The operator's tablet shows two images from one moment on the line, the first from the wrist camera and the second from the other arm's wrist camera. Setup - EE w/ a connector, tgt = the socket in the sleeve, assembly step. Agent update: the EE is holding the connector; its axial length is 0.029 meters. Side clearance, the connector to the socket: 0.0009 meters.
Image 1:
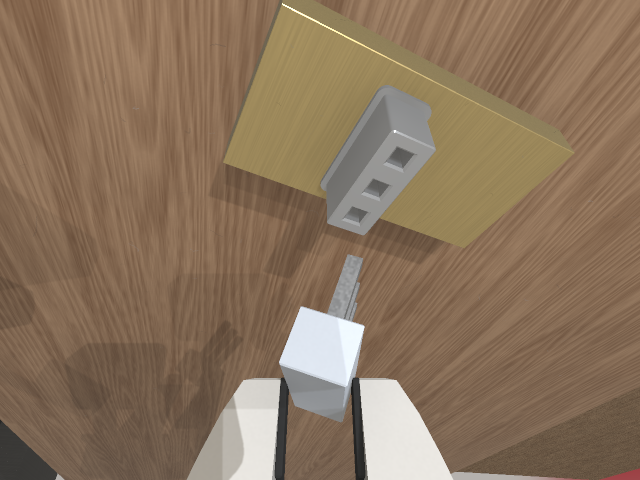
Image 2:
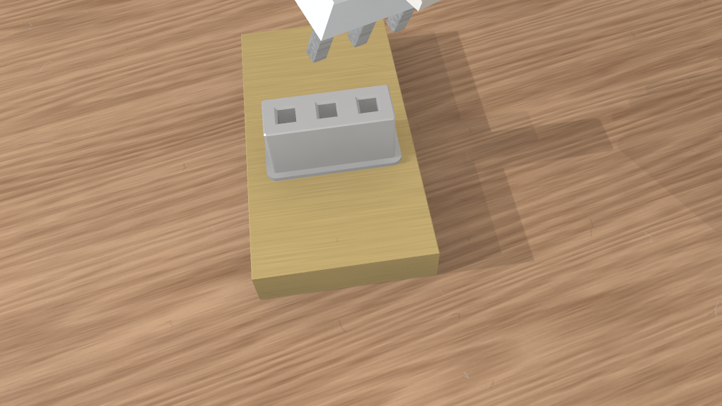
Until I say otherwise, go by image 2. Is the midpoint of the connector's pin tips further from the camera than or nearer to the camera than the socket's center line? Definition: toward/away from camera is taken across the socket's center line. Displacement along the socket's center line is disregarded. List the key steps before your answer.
Image 2: leading end at [356, 39], socket at [327, 108]
Image 1: leading end at [352, 284], socket at [376, 190]
Let g be the gap along the axis, d the offset away from image 2's camera, and s the offset to the right in image 2
s ≈ 9.5 mm
In image 2 it looks 16.0 mm out along the axis: 0.68 g + 0.74 d - 0.03 s = 16.0
In image 1 it looks -9.2 mm across the axis (right is positive): 0.76 d - 0.65 s = -9.2
Solving: g = 28.3 mm, d = -4.0 mm
So: Nearer

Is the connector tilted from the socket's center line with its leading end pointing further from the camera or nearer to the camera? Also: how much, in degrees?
13 deg further

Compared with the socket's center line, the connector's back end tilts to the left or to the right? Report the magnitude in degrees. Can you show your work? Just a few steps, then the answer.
Leading end at [356, 39]
10 mm back along its center line: [367, 13]
If it were straight, that would be at [355, 6]
The difference has a component of 11.8 px to the right
At about 4.26 px/mm, that's 11.8 / 4.26 = 2.8 mm
Its back end leans asin(2.8 / 10) = 16° that way, so its leading end points to the left
So: 16 deg right

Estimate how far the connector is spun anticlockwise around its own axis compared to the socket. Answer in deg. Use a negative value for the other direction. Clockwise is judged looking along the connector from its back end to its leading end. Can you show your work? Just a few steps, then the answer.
Across its leading end, its midline runs from [353, 34] to [360, 45]
Matched to the socket, that would run from [356, 33] to [357, 45]
So it's rolled about 26° anticlockwise
So: 26

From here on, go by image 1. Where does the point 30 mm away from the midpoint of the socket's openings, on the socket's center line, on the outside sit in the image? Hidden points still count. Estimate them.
[388, 274]

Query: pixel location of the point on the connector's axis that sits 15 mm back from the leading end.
[334, 338]

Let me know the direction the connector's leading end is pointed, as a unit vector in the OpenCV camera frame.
[0.32, -0.80, 0.51]

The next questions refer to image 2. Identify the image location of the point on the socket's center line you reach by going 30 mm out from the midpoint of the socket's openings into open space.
[317, 27]

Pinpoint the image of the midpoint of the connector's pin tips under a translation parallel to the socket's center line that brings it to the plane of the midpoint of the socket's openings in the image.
[361, 116]

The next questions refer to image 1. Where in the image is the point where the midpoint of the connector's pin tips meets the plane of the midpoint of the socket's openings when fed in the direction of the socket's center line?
[347, 206]
